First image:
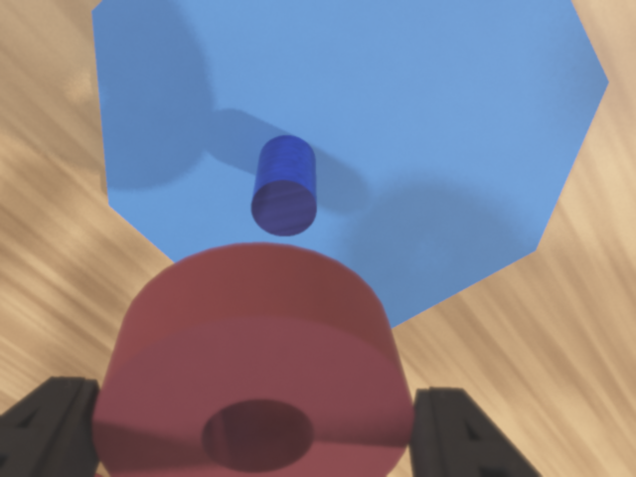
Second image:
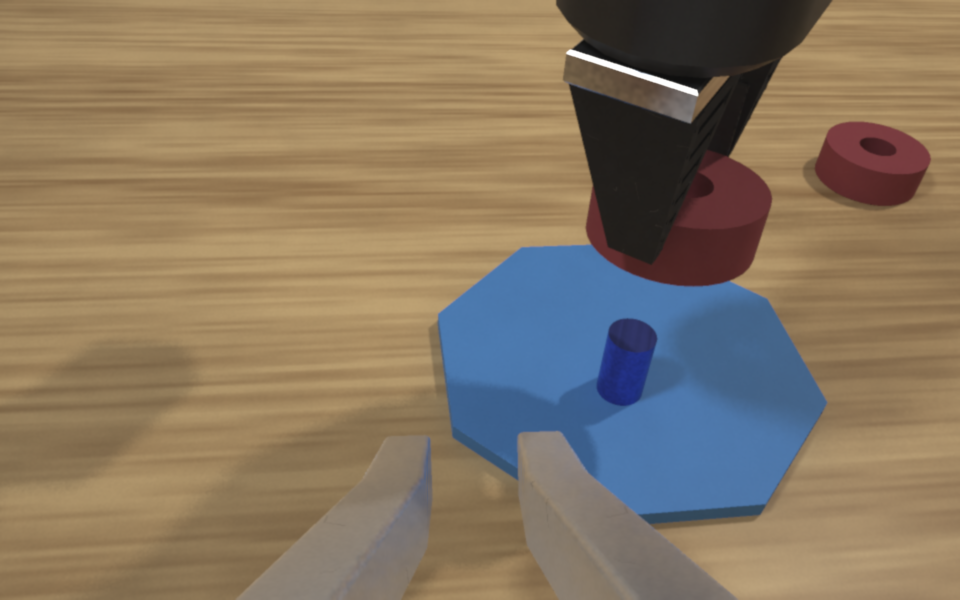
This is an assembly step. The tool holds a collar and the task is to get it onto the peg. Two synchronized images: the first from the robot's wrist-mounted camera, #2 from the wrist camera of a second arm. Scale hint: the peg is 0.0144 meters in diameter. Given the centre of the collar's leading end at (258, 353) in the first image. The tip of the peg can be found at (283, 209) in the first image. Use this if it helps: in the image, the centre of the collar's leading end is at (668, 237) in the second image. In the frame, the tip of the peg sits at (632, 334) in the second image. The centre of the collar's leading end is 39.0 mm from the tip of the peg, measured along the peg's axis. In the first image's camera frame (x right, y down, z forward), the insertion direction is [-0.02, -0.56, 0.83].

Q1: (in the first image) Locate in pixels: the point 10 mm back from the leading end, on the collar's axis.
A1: (258, 401)

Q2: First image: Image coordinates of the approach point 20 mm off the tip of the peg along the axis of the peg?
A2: (279, 264)

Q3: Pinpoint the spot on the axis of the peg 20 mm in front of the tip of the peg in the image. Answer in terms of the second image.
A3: (645, 283)

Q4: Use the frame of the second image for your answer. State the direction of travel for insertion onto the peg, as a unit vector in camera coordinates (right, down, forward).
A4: [-0.06, 0.74, 0.67]

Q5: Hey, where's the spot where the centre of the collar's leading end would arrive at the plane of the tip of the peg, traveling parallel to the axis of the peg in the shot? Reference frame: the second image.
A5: (640, 345)

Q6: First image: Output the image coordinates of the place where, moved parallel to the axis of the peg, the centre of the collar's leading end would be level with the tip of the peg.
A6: (272, 223)

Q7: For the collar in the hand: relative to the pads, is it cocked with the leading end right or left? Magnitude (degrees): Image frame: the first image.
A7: Left, 6 degrees

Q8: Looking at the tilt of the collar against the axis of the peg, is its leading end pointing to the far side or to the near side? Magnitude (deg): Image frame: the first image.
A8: Far side, 2 degrees

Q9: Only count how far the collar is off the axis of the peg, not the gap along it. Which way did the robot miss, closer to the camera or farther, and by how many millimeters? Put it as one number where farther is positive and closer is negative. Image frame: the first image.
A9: +3.8 mm

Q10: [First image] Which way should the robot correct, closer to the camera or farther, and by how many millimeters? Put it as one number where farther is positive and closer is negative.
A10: -3.8 mm
